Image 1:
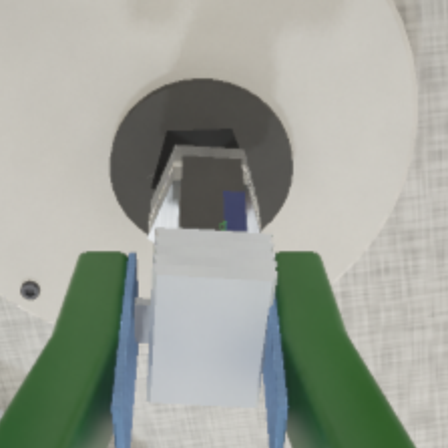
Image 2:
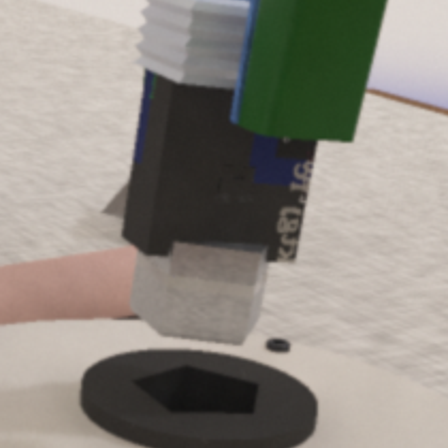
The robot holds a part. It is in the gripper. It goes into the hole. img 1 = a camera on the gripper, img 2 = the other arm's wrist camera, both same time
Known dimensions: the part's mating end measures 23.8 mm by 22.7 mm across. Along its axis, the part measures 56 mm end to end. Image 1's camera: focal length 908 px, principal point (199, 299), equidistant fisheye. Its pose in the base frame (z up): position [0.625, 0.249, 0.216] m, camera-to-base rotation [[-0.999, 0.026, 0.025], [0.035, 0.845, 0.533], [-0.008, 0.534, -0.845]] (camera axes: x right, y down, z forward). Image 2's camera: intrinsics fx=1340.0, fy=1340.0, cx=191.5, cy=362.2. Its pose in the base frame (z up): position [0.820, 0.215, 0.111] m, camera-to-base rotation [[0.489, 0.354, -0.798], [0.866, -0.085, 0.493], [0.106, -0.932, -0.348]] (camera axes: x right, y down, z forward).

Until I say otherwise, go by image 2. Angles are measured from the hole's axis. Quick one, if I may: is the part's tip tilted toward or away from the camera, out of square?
Toward
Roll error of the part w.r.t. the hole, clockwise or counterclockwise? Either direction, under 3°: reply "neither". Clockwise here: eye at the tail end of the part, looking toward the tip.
clockwise
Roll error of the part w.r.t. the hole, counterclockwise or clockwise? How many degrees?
clockwise, 6°
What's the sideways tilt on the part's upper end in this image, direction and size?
Right, 3°
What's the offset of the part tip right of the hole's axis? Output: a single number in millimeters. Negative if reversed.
-2.2
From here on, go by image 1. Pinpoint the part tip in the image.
(206, 186)
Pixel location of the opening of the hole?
(201, 170)
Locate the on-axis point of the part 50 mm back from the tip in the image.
(208, 324)
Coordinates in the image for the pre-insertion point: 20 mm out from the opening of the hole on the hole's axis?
(200, 208)
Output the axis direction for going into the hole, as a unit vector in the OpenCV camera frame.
[0.01, -0.53, 0.85]
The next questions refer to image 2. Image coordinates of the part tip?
(195, 324)
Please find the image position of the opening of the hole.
(200, 390)
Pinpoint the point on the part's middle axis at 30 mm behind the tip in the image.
(223, 158)
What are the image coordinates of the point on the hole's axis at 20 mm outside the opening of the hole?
(212, 285)
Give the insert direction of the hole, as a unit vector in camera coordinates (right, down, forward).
[-0.11, 0.93, 0.35]
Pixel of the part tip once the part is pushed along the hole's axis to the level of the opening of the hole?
(188, 388)
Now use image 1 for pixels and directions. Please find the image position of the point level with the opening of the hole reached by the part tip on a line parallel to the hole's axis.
(206, 163)
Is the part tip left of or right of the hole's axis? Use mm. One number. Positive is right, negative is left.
1.2
